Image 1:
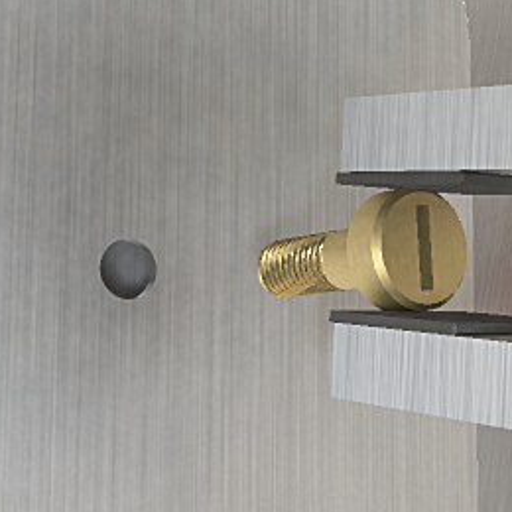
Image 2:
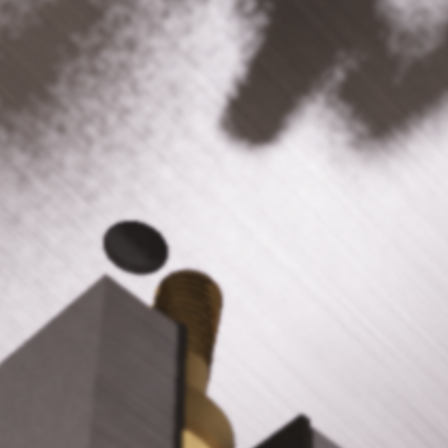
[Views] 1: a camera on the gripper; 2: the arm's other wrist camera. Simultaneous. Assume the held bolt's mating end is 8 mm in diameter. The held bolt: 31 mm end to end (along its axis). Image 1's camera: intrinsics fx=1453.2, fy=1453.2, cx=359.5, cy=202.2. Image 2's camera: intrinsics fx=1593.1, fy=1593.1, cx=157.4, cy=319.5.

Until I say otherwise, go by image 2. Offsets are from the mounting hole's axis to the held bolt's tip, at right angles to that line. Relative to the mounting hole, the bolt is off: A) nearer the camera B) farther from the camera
A
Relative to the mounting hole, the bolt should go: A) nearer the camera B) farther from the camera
B
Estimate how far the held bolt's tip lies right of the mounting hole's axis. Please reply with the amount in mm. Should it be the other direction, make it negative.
7.9
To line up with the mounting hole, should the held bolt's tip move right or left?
left
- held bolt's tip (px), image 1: (279, 269)
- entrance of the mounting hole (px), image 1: (128, 269)
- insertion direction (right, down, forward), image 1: [-0.53, 0.14, 0.84]
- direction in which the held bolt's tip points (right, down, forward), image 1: [-0.61, 0.12, 0.78]
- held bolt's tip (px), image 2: (189, 295)
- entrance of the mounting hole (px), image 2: (135, 248)
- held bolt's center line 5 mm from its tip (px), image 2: (184, 321)
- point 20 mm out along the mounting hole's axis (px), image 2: (96, 350)
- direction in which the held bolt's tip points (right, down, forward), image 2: [0.14, -0.57, 0.81]
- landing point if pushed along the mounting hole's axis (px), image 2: (221, 198)
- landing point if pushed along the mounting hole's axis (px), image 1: (217, 281)
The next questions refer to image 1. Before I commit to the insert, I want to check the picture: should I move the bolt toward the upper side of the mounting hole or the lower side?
Move it toward the upper side in the picture.
